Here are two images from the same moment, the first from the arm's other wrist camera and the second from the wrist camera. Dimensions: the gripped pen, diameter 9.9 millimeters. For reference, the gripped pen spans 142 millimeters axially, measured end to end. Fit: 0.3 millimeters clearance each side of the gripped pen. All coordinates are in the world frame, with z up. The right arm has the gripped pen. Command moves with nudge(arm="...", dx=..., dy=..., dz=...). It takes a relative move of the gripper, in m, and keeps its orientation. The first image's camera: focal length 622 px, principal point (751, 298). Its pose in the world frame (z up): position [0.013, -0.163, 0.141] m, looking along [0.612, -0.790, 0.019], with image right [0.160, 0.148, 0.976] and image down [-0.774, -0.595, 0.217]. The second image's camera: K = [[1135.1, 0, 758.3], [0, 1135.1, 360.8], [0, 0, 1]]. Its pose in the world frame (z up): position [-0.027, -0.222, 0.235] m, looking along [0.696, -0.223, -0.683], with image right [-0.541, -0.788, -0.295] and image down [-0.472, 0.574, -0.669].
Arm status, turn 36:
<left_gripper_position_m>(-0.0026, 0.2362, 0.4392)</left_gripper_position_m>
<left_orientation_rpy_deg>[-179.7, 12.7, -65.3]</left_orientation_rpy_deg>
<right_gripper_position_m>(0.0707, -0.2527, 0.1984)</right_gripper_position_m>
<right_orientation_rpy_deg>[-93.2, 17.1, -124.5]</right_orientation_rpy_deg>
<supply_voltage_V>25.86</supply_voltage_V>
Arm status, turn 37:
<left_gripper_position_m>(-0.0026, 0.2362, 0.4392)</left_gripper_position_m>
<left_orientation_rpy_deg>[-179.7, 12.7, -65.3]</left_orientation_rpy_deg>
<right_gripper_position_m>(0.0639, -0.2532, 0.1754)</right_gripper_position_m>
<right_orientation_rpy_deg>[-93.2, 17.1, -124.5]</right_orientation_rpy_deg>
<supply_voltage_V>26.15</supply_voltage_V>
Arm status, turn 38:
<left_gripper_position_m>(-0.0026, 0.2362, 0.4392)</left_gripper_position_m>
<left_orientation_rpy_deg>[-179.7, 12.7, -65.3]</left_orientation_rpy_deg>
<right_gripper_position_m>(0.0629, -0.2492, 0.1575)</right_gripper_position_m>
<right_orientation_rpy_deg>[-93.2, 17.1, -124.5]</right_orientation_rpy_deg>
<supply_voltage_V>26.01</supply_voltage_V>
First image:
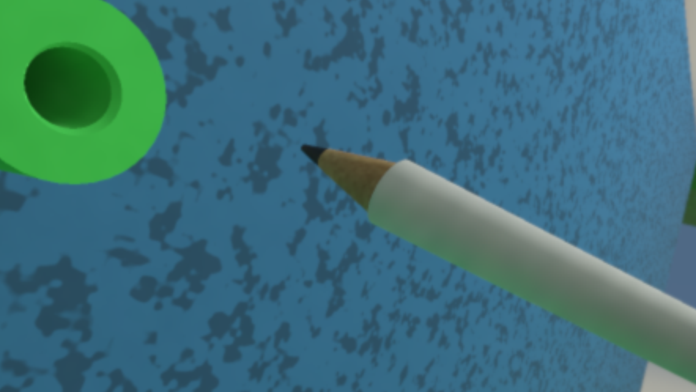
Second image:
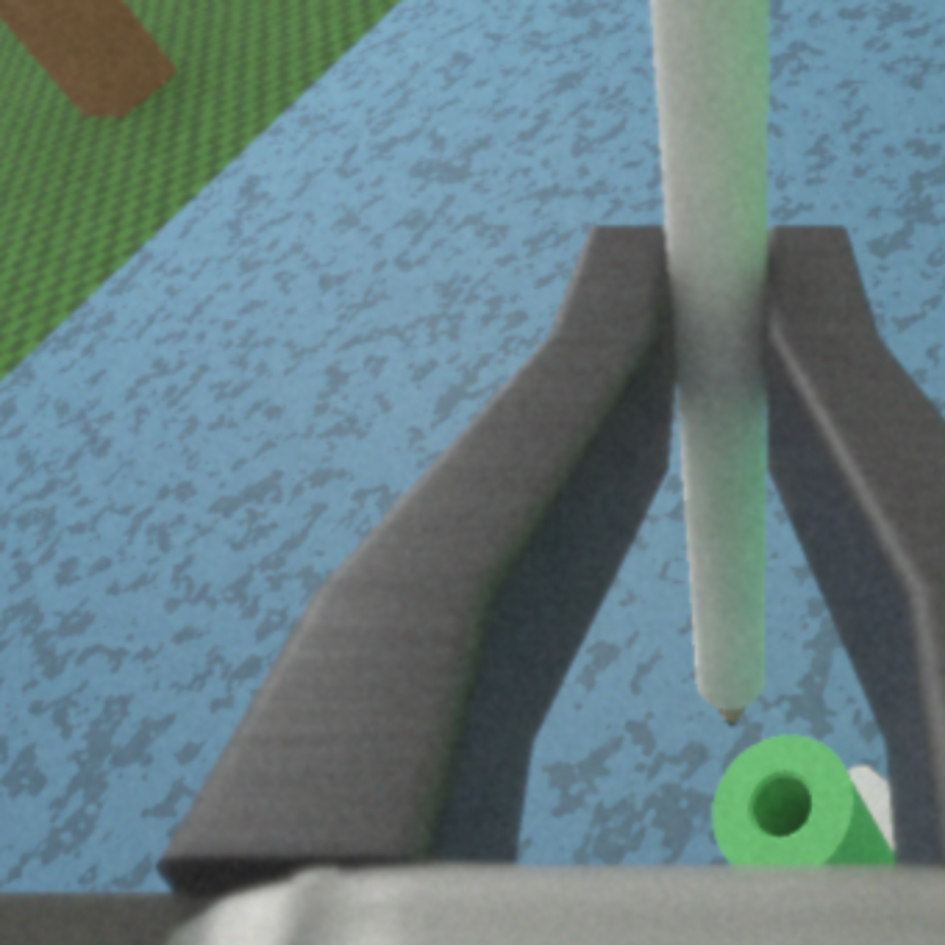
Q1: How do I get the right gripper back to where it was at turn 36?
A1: nudge(arm="right", dx=0.0078, dy=-0.0035, dz=0.0409)

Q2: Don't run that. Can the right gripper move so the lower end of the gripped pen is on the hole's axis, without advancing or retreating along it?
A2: nudge(arm="right", dx=0.0004, dy=0.0008, dz=0.0000)

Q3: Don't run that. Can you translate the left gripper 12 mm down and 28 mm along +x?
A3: nudge(arm="left", dx=0.0280, dy=0.0000, dz=-0.0120)
